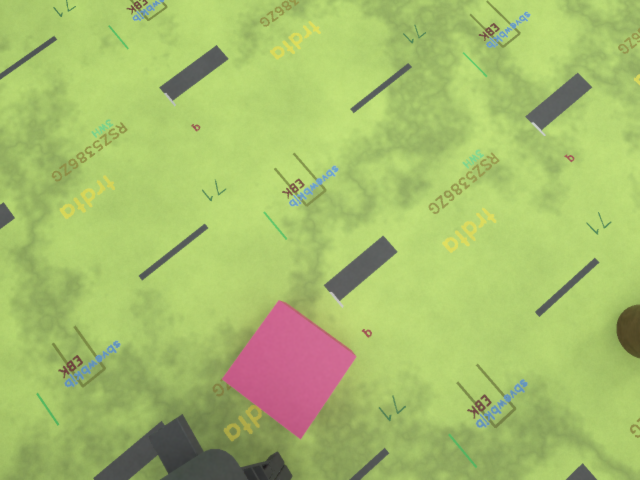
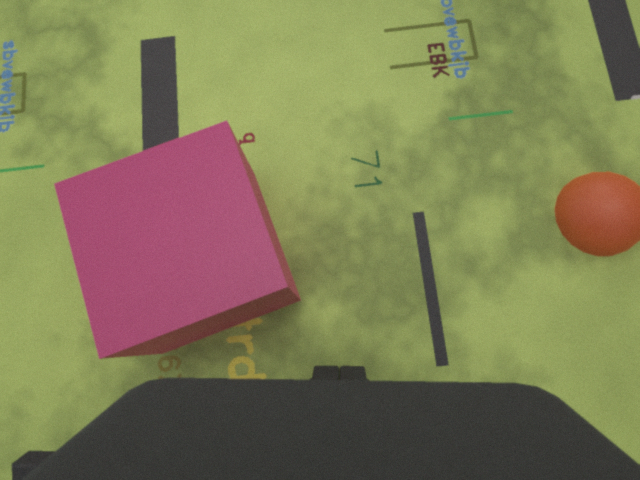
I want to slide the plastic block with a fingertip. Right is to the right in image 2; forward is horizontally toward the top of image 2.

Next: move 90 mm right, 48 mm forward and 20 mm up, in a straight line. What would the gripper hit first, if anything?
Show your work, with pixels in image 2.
Path of the gripper's tip: (339, 376) to (603, 232)
Height above the table: 6 mm to 26 mm
Nothing is in the way.
Answer: Nothing
